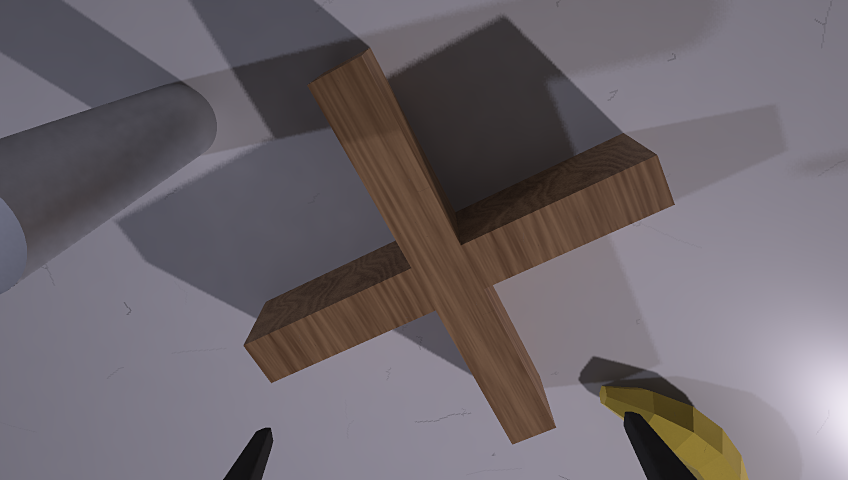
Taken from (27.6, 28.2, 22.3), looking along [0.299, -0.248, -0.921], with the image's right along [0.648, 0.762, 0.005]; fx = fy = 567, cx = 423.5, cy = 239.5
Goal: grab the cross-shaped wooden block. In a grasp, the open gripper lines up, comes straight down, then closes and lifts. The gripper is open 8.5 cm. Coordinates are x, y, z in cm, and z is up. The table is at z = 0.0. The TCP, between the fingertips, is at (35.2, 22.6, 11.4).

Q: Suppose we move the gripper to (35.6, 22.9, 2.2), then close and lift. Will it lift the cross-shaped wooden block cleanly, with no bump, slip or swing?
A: Yes

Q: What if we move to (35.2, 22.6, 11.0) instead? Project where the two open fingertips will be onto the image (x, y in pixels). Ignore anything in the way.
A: (276, 421) and (617, 406)
